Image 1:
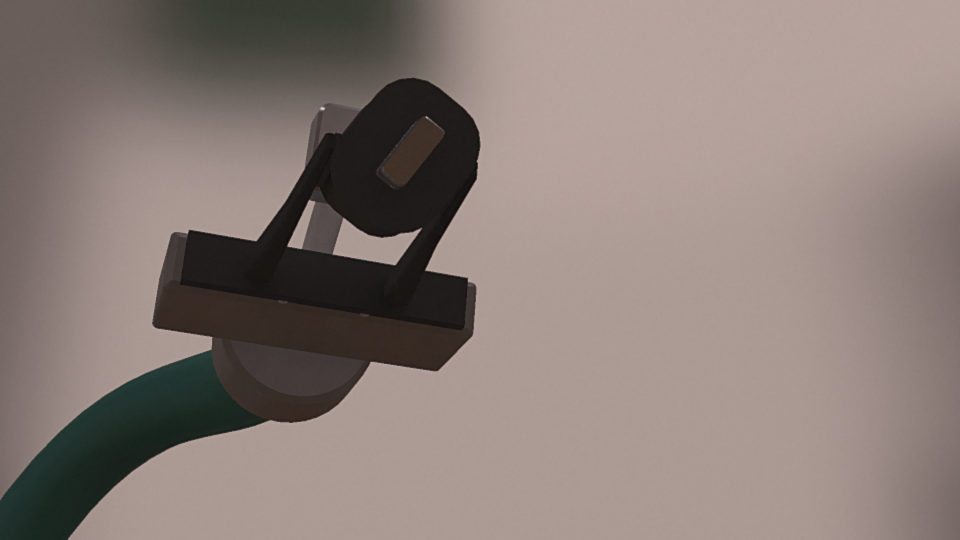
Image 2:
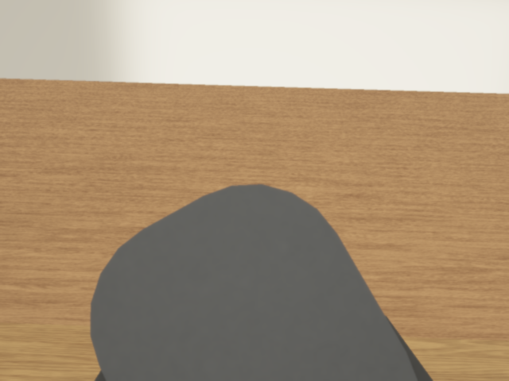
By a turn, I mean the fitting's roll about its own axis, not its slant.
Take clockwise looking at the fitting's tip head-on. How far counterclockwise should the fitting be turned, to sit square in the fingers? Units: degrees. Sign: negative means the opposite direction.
29

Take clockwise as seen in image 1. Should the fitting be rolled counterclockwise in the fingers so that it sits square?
Yes

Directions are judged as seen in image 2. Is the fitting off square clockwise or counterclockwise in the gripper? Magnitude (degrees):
Counterclockwise, 29°
